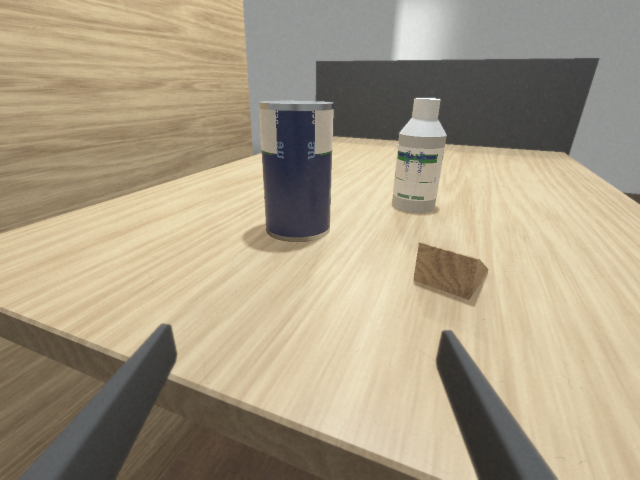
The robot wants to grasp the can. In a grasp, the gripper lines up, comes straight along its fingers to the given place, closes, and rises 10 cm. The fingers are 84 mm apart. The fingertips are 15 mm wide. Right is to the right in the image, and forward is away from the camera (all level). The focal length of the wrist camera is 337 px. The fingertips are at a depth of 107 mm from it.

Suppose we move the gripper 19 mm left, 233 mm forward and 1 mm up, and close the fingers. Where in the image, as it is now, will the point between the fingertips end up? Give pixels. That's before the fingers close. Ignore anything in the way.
(295, 171)

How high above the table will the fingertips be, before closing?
62 mm

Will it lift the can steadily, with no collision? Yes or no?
Yes

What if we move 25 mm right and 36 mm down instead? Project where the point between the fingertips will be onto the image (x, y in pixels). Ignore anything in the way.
(376, 422)
